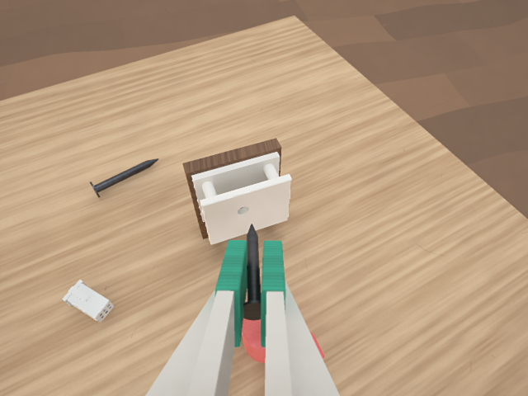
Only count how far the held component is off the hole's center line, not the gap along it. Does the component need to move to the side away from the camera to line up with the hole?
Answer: Yes

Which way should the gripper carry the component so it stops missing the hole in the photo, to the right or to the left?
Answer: It should carry it to the left.

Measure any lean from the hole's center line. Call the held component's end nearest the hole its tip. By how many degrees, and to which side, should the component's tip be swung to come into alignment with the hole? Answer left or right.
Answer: 15 degrees, left

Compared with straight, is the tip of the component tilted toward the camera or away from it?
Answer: The tip is tilted 17° away from the camera.
